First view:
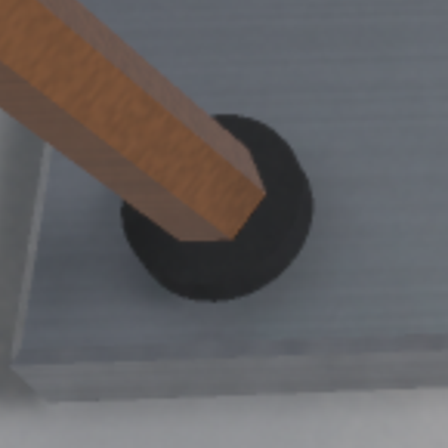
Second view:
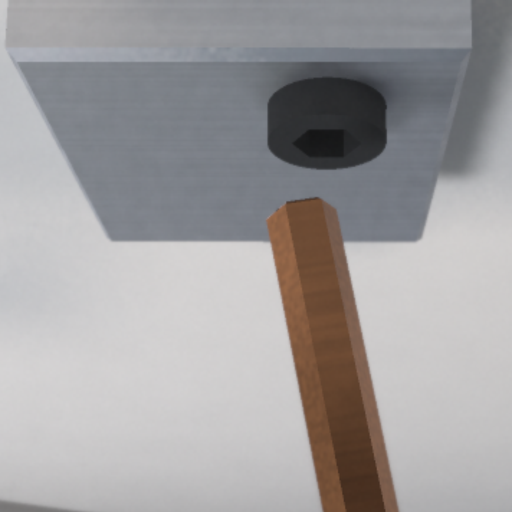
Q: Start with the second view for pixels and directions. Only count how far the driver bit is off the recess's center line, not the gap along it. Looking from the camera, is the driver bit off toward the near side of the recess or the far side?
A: Near side
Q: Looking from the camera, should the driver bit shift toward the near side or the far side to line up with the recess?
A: Far side
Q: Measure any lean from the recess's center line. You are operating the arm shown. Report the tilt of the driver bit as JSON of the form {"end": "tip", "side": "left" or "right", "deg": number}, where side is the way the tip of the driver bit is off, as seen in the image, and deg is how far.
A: {"end": "tip", "side": "left", "deg": 11}
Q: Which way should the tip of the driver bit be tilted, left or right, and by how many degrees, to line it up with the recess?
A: Right, 11 degrees
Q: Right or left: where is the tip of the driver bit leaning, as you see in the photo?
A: left
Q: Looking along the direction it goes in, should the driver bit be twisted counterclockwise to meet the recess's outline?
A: Yes.
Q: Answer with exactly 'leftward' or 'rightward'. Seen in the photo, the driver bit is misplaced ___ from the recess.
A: leftward
